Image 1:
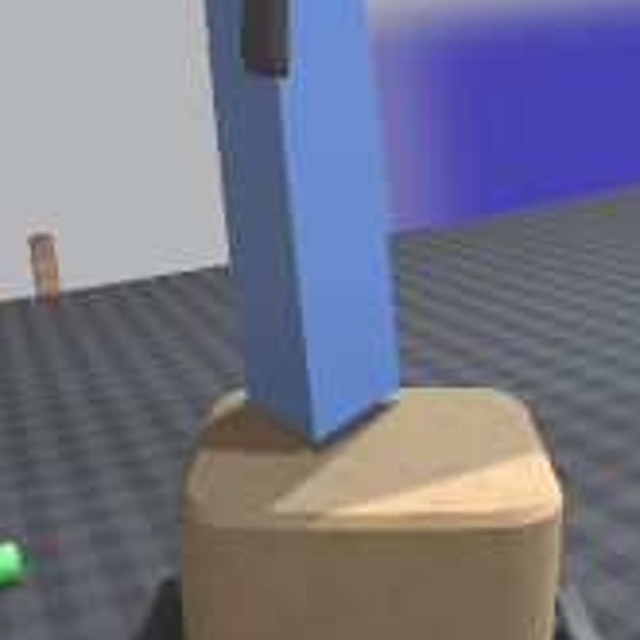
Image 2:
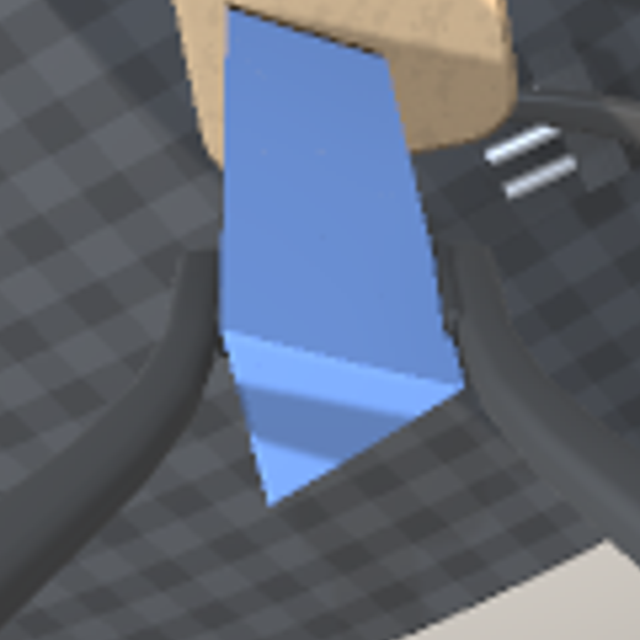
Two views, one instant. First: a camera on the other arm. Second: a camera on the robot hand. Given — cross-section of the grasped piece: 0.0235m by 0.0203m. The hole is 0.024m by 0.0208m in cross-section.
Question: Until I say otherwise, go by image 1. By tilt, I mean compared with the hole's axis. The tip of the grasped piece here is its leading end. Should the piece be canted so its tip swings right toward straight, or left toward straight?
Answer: Left

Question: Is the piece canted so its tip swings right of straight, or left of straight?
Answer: Right
